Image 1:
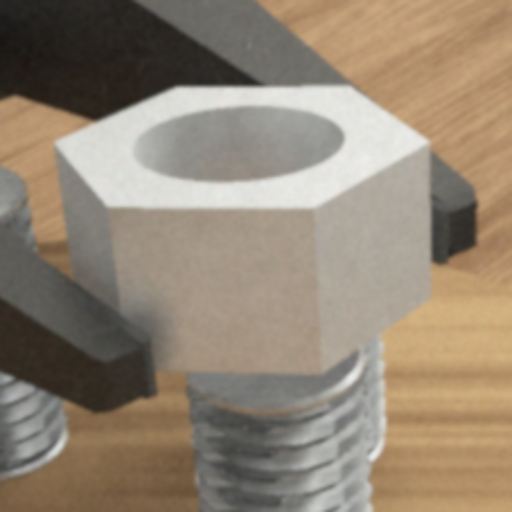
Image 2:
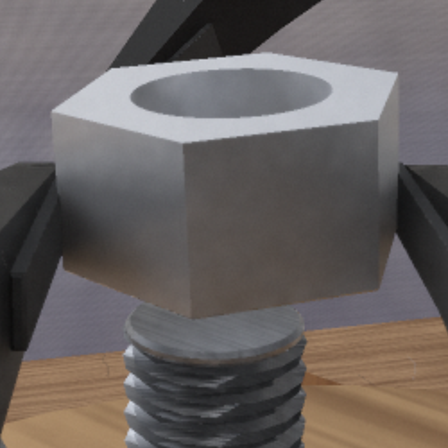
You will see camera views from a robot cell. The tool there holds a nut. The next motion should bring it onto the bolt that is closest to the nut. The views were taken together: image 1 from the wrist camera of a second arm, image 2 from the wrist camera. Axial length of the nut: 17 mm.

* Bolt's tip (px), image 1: (274, 355)
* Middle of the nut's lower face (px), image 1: (250, 299)
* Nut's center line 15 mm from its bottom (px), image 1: (240, 161)
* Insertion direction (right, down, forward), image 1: [0.04, 0.81, 0.58]
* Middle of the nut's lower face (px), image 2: (237, 247)
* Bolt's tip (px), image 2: (214, 317)
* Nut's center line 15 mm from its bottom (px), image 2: (231, 110)
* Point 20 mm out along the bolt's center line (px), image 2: (213, 135)
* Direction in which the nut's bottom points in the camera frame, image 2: [0.04, 0.97, 0.25]
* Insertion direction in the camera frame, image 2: [0.01, 0.98, 0.21]
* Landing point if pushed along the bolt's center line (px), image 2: (237, 317)
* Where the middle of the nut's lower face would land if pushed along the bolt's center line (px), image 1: (256, 363)

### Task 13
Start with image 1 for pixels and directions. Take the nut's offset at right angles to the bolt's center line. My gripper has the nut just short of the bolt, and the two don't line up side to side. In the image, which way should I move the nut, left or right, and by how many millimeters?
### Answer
Right, 2.0 mm

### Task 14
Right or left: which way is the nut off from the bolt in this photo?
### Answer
It's off to the left.

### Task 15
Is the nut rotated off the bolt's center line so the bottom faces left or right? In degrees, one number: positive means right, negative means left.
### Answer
0

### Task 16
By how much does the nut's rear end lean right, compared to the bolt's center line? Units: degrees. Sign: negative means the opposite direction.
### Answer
0

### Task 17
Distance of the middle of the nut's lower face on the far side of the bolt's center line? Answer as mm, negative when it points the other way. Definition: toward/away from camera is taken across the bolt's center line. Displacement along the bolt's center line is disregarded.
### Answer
-1.3

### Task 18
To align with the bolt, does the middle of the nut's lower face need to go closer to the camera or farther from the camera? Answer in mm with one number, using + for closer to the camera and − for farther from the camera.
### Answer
-1.3

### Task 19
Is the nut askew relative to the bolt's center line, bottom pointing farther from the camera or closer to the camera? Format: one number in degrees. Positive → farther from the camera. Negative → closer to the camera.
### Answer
-3

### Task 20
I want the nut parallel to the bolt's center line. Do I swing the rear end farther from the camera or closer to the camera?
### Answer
Closer

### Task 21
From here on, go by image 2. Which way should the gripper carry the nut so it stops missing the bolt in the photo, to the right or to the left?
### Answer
It should carry it to the left.
